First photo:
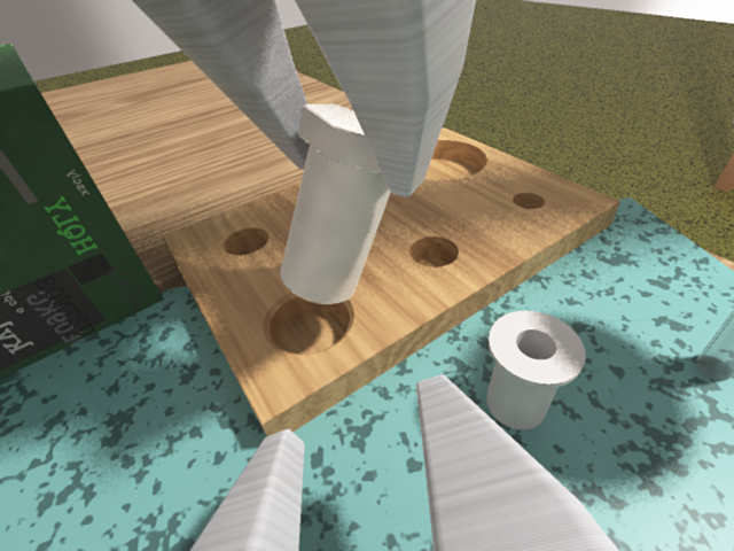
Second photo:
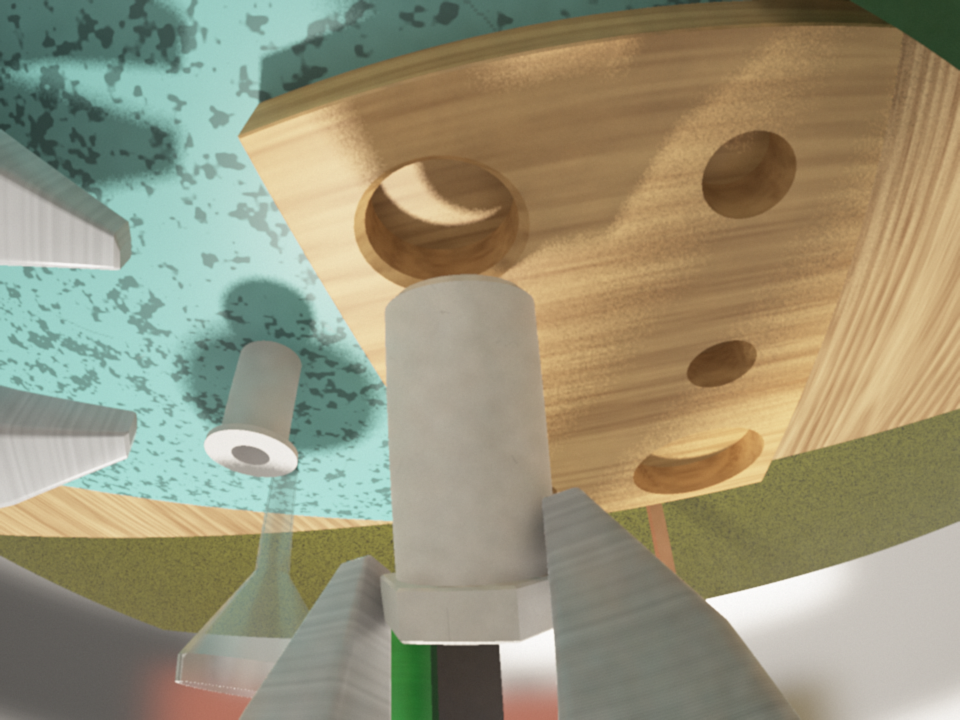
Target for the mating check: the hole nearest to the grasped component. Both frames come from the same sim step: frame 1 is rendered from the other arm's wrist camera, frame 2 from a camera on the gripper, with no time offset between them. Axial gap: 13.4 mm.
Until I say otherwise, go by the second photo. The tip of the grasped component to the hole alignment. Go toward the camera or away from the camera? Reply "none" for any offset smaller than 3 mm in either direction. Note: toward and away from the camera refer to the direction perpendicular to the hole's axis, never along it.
Toward
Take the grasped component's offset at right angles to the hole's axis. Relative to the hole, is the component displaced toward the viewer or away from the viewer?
Away from the viewer
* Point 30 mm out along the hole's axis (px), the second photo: x=441, y=344
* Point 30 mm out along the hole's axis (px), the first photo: x=293, y=259
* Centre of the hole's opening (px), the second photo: x=441, y=231
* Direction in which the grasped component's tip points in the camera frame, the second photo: [-0.07, -0.97, 0.25]
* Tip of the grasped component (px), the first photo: x=317, y=283
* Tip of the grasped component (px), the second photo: x=459, y=300
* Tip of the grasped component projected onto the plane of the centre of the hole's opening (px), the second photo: x=457, y=255
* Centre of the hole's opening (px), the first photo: x=308, y=318
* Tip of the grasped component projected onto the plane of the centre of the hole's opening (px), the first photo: x=322, y=307
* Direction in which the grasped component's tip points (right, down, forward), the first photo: [-0.31, 0.81, 0.50]
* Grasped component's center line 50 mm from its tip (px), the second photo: x=476, y=566
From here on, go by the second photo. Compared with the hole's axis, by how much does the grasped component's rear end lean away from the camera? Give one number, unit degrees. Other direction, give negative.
24
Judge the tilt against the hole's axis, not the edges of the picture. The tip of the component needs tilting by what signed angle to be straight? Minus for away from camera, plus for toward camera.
-24°
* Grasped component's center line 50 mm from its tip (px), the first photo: x=354, y=156
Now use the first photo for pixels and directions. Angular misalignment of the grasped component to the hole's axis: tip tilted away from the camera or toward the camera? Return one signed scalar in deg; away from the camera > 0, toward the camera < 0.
-5
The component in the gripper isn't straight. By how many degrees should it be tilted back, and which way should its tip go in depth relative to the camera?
5°, tip away from the camera
